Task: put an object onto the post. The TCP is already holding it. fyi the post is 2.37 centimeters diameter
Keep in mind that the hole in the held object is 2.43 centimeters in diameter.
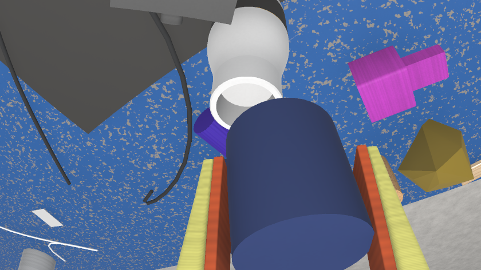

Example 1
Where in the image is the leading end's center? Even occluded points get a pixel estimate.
(281, 142)
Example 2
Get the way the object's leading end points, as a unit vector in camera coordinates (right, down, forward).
[-0.16, -0.71, 0.69]
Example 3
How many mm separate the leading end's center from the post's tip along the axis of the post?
25.4 mm
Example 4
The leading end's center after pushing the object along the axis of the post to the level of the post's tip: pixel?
(276, 80)
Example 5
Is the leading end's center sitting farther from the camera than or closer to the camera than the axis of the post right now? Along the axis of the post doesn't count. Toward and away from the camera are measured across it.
closer
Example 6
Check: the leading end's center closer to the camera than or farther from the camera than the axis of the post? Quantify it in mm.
10.2 mm closer
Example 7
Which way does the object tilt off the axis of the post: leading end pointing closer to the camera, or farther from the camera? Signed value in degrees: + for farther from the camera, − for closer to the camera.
2.9
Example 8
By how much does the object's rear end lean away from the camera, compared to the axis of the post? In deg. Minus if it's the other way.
-2.9
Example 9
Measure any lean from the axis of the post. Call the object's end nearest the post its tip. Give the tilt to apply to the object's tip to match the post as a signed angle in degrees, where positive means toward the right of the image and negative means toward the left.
+4.2°
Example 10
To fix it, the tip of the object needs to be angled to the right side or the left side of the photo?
It needs to be angled to the right side.
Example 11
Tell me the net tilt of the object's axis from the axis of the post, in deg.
5.1
